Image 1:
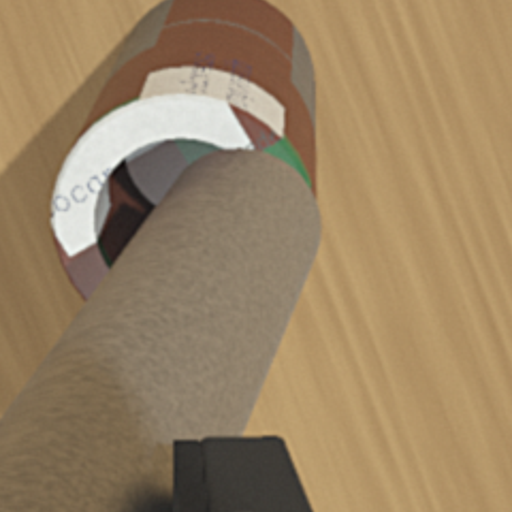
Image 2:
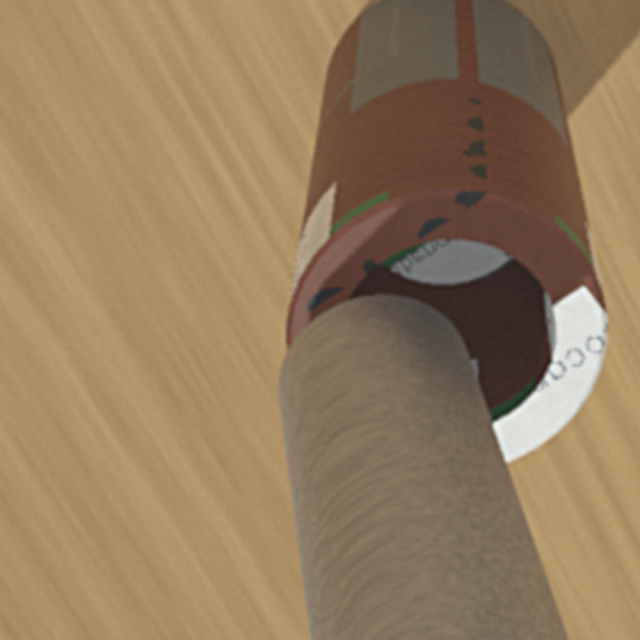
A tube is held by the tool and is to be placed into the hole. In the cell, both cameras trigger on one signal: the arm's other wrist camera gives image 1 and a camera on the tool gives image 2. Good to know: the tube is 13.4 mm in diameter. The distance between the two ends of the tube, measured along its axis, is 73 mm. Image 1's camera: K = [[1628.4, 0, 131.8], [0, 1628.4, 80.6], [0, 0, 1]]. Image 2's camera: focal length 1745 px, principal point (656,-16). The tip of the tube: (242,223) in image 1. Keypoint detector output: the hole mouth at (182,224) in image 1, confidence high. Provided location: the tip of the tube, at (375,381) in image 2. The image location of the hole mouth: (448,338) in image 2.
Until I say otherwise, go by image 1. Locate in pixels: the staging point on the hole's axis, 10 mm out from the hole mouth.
(173,264)
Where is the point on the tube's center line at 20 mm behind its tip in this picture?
(191,313)
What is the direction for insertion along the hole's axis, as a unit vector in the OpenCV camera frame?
[0.11, -0.24, 0.96]
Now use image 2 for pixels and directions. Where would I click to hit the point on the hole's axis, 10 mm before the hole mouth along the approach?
(450,411)
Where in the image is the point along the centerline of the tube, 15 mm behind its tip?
(403,498)
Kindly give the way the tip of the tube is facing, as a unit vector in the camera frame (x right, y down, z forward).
[-0.27, -0.27, 0.92]
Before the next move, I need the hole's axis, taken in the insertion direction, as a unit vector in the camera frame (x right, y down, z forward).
[-0.12, -0.30, 0.95]
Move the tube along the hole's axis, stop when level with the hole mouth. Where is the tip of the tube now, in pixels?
(376,360)
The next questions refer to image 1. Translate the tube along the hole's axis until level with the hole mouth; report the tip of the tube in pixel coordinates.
(243,212)
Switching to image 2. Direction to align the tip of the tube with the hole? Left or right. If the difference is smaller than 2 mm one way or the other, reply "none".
Right
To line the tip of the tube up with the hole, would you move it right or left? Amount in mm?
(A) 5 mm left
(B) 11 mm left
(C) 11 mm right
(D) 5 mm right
D
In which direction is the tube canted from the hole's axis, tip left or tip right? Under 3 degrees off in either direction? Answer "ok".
Left
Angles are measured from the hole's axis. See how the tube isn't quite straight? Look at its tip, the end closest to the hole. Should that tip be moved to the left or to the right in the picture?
Right
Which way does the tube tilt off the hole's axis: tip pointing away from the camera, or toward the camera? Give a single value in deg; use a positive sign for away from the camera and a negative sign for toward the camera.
1
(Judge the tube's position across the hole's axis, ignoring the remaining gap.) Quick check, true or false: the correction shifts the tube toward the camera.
True
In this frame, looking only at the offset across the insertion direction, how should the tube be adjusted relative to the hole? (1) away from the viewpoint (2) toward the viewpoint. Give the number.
2
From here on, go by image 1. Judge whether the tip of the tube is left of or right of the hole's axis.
Right
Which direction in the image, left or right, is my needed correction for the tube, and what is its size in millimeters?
Left, 5 mm
